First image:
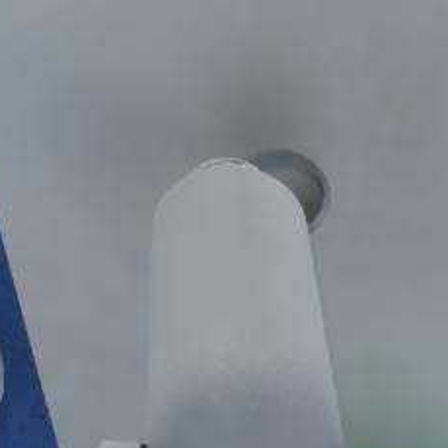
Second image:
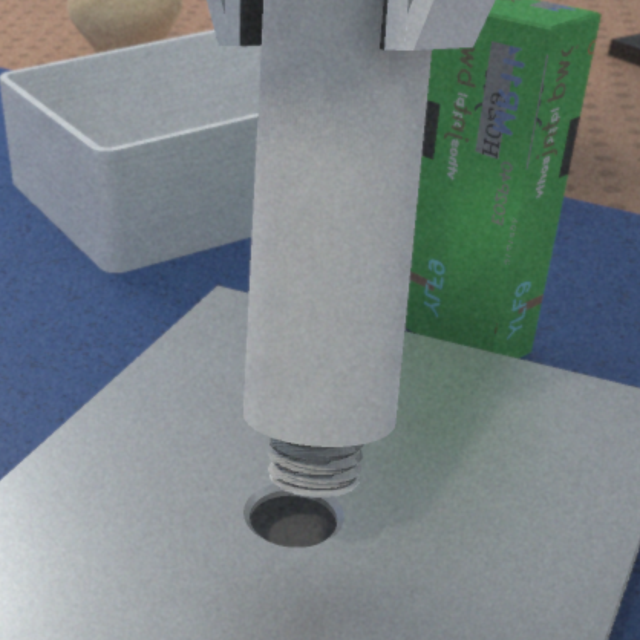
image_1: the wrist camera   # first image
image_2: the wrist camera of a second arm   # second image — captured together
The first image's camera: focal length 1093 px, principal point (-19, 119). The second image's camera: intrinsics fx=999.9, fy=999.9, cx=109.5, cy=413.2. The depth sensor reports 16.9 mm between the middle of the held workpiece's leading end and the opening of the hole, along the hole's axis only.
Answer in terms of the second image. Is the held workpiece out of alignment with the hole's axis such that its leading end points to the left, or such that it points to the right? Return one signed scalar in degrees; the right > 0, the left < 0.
-1
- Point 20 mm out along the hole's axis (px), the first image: (272, 236)
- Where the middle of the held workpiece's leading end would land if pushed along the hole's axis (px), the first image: (233, 163)
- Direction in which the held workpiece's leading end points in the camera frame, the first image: [0.16, -0.47, 0.87]
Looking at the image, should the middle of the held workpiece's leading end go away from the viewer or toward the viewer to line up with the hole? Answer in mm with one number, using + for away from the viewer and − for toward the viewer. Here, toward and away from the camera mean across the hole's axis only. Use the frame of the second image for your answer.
10
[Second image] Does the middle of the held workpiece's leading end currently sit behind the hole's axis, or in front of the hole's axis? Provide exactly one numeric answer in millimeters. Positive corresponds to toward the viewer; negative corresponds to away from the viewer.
10
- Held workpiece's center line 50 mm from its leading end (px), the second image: (334, 188)
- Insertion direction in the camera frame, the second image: [0.07, 0.81, 0.58]
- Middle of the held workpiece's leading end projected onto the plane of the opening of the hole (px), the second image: (309, 549)
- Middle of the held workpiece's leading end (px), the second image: (313, 479)
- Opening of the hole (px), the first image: (278, 196)
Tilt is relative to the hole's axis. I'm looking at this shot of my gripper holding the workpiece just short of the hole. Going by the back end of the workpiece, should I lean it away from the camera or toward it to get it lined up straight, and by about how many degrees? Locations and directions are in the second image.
Toward the camera, 14°
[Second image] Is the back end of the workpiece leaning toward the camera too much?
No
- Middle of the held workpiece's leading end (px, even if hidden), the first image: (225, 193)
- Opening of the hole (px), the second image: (293, 513)
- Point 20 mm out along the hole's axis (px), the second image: (297, 429)
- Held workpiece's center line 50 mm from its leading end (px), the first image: (239, 387)
